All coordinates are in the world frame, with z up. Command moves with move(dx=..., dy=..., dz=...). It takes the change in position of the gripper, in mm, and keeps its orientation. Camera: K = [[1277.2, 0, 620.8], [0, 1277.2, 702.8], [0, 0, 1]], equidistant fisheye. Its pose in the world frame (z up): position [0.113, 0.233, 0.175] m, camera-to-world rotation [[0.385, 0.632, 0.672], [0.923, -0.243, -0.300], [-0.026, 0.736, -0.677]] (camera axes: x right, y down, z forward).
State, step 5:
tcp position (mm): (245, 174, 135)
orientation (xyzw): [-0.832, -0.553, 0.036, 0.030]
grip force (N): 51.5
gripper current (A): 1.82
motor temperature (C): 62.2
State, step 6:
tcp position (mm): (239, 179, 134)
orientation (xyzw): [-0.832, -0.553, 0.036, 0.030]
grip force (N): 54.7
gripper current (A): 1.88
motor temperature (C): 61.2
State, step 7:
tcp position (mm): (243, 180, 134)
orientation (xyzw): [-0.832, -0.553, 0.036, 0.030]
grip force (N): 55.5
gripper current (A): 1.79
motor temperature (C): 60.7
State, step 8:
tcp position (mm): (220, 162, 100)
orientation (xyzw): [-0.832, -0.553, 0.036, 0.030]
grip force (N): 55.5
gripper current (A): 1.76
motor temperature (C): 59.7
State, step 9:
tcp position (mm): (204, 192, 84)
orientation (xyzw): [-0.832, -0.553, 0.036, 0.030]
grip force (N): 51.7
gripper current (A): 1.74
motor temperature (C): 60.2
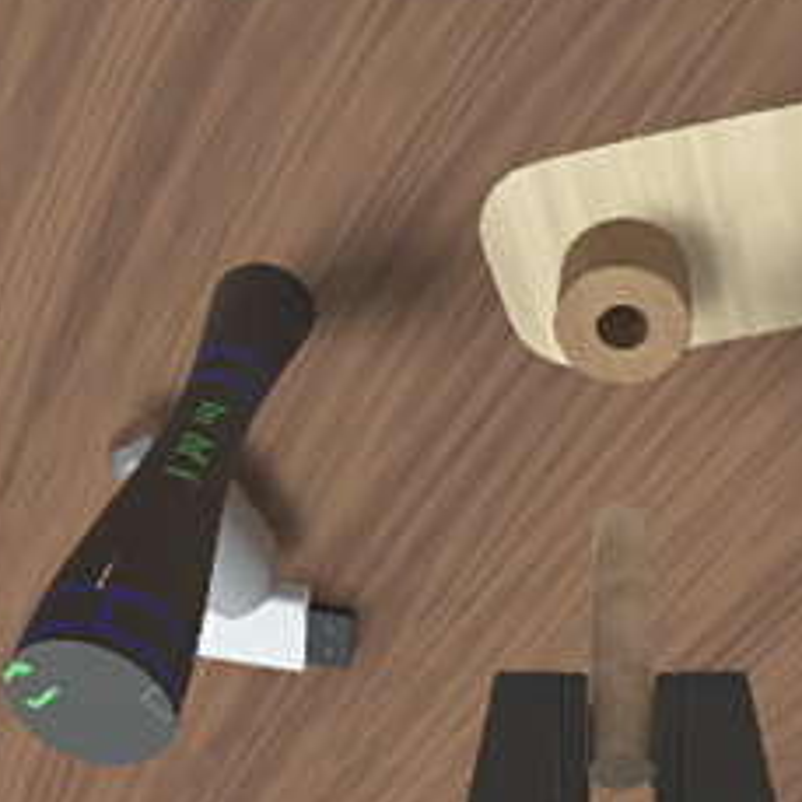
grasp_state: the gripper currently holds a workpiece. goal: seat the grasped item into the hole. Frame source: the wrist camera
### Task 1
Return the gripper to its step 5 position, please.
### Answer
move(dx=41, dy=-18, dz=51)
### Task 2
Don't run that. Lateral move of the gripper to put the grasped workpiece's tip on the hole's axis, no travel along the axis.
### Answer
move(dx=-4, dy=1, dz=0)
